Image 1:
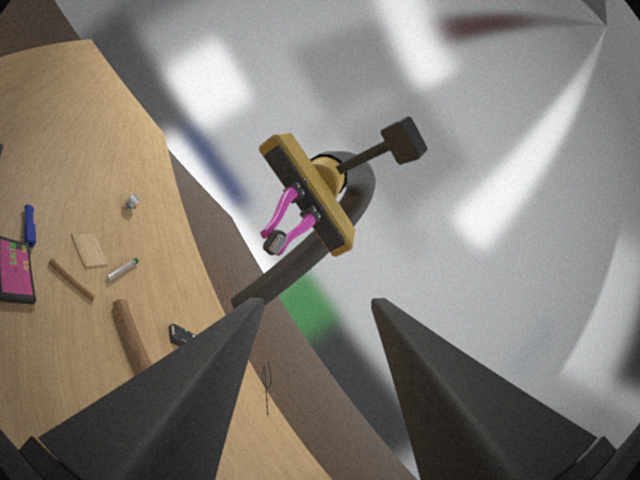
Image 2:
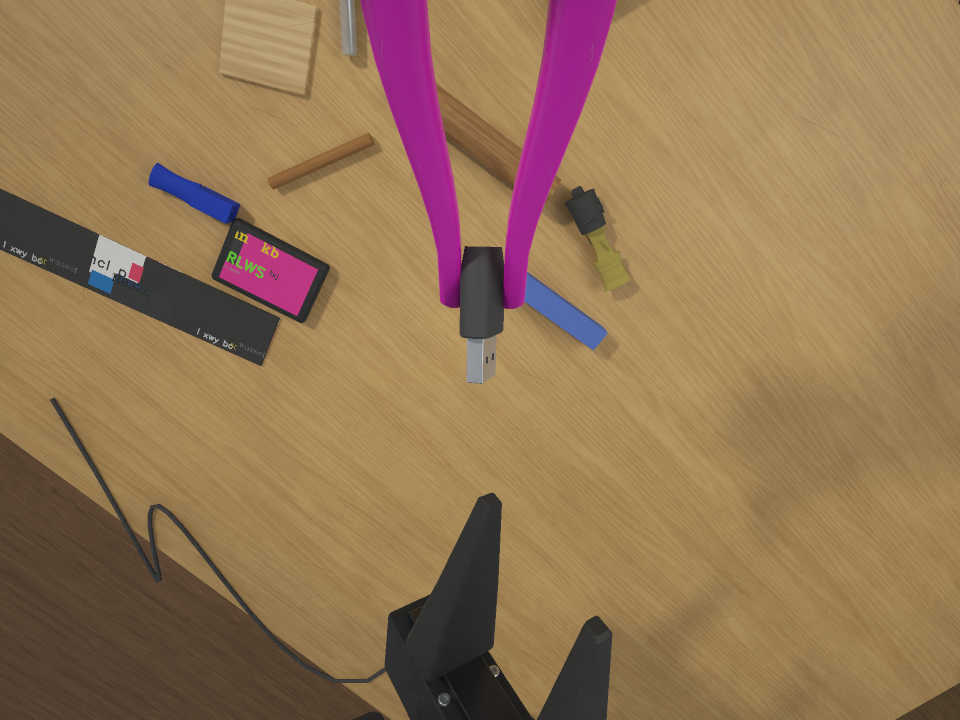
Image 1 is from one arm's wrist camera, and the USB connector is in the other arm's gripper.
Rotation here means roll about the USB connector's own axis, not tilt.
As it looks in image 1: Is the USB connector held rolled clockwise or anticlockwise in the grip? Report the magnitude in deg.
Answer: Anticlockwise, 18 degrees
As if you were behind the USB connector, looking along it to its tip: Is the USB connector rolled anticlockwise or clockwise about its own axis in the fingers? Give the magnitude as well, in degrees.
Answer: Clockwise, 18 degrees
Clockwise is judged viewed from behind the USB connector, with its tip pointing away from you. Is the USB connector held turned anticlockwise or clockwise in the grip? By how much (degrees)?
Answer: Clockwise, 18 degrees
